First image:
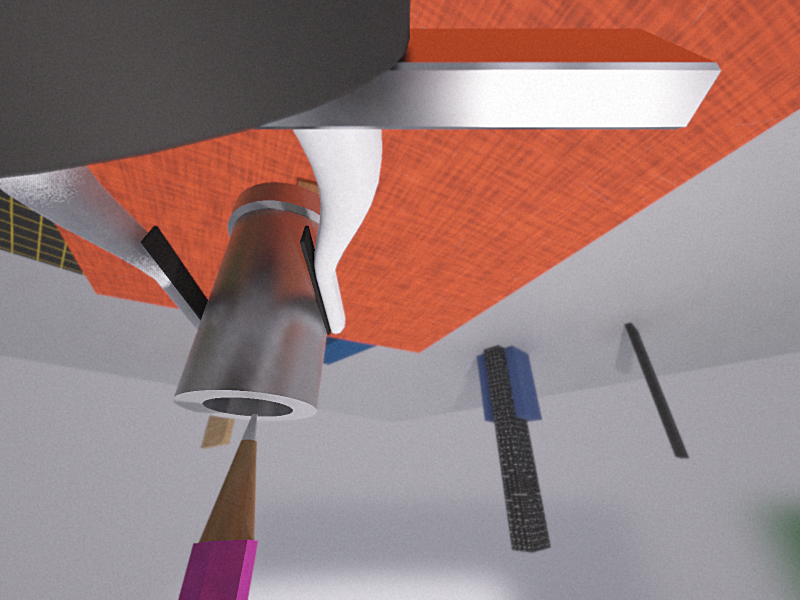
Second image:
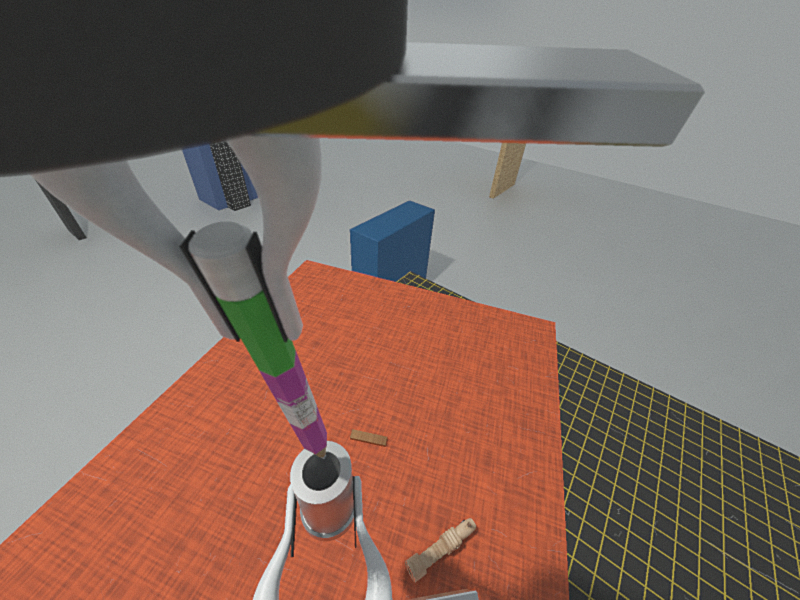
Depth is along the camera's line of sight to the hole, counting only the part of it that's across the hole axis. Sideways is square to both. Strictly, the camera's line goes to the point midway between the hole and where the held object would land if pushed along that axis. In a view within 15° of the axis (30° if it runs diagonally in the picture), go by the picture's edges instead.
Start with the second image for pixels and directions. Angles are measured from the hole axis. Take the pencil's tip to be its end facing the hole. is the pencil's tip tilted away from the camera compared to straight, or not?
yes
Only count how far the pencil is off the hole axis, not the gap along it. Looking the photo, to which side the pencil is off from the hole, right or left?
Right
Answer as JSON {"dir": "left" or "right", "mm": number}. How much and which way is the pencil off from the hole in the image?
{"dir": "right", "mm": 2}
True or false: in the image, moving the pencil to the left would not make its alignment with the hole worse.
True
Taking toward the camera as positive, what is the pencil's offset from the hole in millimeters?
-5 mm
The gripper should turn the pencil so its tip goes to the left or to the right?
So the tip goes to the left.
